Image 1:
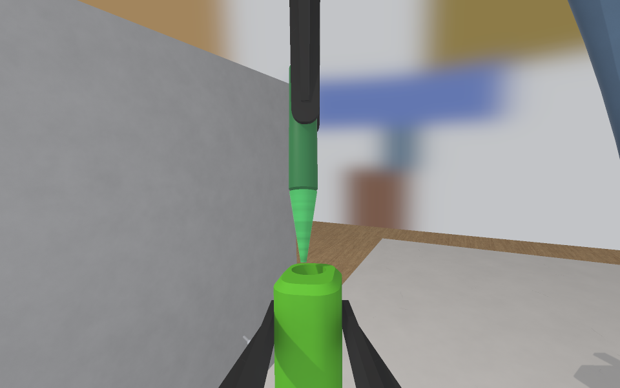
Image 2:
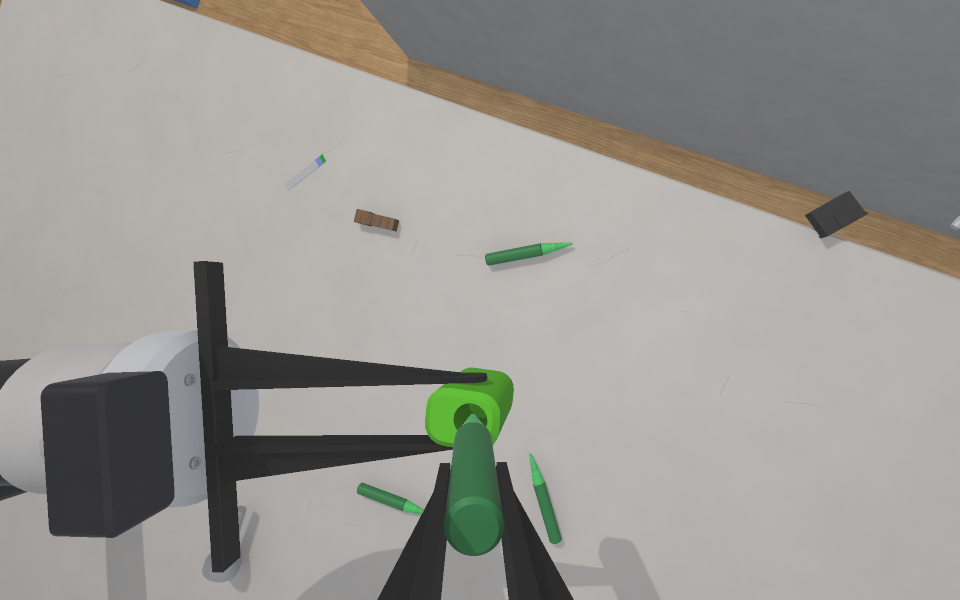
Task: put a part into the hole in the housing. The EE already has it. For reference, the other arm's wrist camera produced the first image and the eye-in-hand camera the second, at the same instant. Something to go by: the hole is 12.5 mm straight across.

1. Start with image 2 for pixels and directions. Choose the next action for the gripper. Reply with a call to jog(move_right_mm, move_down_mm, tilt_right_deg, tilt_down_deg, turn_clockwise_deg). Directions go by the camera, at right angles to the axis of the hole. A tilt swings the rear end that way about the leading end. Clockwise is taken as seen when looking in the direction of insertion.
jog(-1.4, 2.0, -12, 1, 0)

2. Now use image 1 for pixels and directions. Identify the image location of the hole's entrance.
(308, 269)

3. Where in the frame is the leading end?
(303, 262)

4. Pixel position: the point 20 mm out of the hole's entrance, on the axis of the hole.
(308, 213)

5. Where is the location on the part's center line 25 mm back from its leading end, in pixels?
(303, 194)

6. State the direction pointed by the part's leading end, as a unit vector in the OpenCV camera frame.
[0.01, 0.99, -0.16]

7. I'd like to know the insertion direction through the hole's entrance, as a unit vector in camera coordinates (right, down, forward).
[0.01, 1.00, 0.04]

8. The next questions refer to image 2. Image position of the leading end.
(472, 416)

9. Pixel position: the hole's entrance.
(470, 420)

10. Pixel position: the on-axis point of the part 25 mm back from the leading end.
(473, 438)

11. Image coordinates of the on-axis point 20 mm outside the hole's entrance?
(457, 438)

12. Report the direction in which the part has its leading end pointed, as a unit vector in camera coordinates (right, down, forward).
[-0.02, 0.00, 1.00]

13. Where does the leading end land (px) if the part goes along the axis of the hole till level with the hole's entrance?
(474, 415)

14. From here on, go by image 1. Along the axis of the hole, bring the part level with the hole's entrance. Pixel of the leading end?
(303, 268)
